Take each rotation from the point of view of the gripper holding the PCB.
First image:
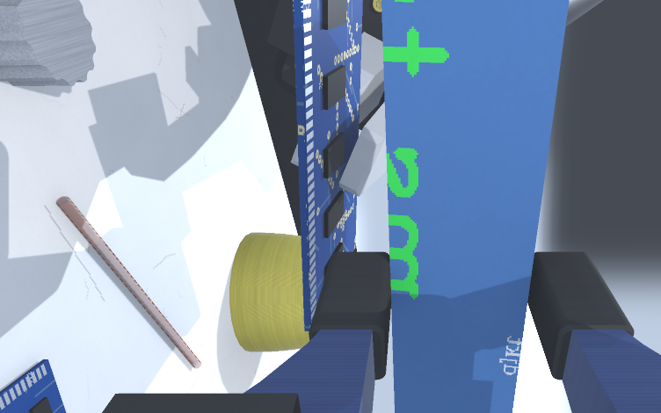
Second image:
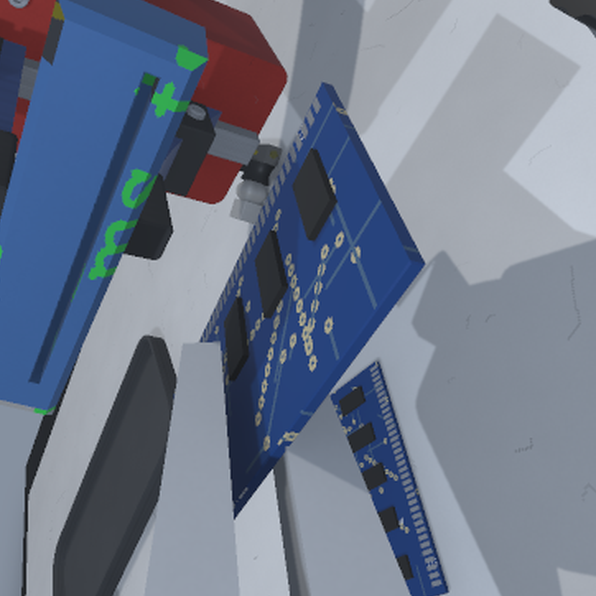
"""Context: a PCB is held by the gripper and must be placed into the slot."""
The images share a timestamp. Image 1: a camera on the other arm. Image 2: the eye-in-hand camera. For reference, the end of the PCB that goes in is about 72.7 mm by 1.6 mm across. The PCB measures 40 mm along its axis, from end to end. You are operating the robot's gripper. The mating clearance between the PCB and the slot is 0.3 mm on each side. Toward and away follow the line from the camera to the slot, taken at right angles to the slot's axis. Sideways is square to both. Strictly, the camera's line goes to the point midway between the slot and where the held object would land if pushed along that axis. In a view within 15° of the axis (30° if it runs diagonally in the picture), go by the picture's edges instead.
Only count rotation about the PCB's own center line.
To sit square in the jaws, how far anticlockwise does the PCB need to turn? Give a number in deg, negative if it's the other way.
20.6

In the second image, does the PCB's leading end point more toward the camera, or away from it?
Away

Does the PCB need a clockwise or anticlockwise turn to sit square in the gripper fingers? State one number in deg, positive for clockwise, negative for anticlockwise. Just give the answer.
-20.6

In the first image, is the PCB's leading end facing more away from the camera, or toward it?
Toward
